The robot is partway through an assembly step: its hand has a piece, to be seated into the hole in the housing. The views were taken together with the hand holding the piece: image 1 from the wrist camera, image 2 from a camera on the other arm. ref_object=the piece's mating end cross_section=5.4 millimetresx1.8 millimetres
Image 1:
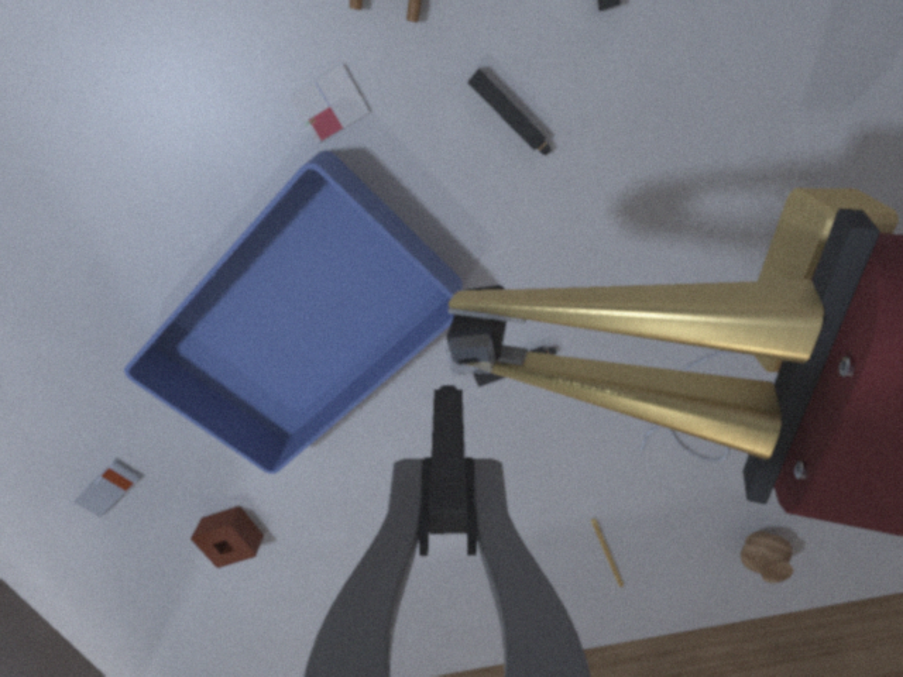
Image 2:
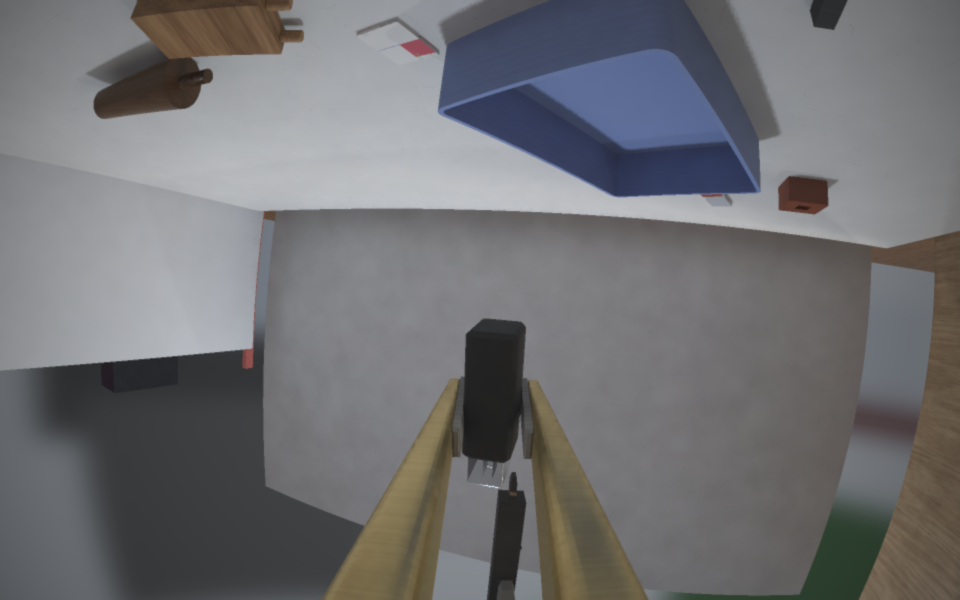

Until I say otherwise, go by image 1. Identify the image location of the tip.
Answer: (448, 386)
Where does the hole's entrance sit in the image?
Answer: (469, 362)
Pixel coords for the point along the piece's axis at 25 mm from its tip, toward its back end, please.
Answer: (448, 440)
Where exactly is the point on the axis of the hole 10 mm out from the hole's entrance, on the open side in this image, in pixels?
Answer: (464, 381)
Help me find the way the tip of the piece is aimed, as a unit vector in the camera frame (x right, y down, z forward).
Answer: [-0.01, -0.51, 0.86]
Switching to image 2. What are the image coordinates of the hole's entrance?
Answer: (489, 473)
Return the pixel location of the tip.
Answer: (514, 474)
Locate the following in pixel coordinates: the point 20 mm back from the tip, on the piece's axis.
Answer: (507, 534)
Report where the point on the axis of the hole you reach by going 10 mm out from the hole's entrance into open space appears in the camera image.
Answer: (487, 503)
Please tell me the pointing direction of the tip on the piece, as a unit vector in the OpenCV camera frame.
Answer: [0.07, -1.00, 0.00]
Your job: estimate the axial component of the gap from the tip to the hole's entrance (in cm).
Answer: 0.35
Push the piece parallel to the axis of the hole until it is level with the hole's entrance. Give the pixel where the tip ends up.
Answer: (515, 463)
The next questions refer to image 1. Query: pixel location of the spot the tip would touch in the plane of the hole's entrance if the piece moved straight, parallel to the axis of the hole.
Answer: (450, 379)
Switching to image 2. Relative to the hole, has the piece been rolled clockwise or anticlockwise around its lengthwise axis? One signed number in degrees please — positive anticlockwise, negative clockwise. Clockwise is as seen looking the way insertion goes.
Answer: -13
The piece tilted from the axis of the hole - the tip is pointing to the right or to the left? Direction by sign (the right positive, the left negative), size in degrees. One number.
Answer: +1
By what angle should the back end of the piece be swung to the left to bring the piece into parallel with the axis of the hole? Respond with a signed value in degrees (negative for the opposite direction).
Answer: -1
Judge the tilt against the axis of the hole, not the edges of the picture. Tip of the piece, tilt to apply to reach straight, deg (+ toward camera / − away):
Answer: 10°
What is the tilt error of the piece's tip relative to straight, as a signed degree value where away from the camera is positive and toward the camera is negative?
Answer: +10°
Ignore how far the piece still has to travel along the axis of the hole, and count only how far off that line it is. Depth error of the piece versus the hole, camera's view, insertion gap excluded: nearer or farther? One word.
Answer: farther
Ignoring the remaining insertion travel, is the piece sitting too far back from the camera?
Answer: Yes.
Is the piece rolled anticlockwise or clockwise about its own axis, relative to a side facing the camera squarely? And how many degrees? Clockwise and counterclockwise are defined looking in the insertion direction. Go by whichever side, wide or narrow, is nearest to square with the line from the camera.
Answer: 6 degrees clockwise
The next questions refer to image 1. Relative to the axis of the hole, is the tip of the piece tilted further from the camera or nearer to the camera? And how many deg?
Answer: 4 degrees further
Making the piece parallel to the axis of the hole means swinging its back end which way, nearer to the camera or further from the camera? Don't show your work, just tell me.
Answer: Further
